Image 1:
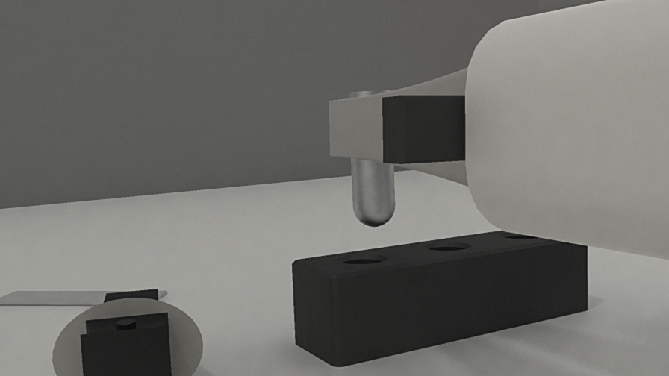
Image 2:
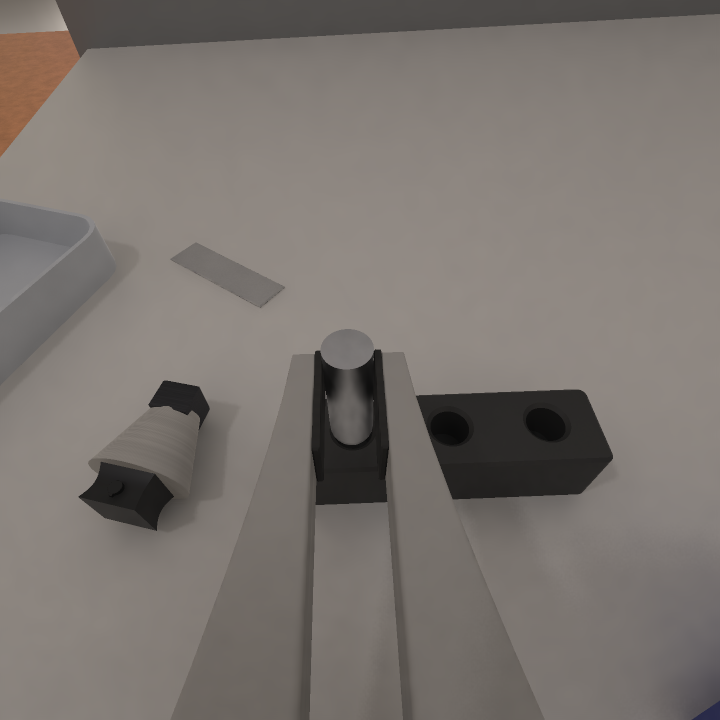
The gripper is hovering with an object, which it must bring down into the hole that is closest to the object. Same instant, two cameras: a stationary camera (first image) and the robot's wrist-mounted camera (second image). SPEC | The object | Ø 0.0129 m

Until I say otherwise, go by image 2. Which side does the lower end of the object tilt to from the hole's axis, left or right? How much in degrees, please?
0 degrees
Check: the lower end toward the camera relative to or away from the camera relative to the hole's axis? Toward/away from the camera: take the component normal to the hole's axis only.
toward
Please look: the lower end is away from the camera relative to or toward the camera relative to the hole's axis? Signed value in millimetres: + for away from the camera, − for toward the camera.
-8
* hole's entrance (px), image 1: [362, 258]
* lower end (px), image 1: [374, 226]
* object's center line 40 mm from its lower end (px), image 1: [369, 94]
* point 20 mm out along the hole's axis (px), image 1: [360, 196]
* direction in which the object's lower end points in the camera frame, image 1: [0.04, 0.99, 0.09]
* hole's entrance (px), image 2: [353, 429]
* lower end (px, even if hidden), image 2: [352, 434]
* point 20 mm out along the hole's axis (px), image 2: [351, 396]
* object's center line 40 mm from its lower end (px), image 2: [347, 350]
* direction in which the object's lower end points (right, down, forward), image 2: [0.02, 0.63, 0.77]
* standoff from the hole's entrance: 11 mm
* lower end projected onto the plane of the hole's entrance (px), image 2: [353, 451]
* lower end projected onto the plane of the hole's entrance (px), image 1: [376, 263]
